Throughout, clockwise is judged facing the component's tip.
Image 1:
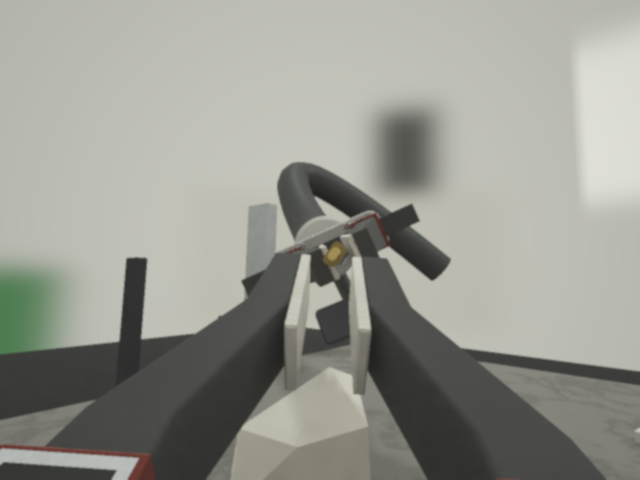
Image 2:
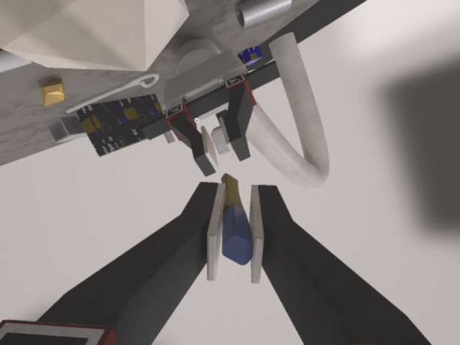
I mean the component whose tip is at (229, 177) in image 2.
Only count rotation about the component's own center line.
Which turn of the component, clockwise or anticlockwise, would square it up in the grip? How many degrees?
31° clockwise
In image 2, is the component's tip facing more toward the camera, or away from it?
Away
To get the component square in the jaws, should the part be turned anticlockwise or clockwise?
Clockwise
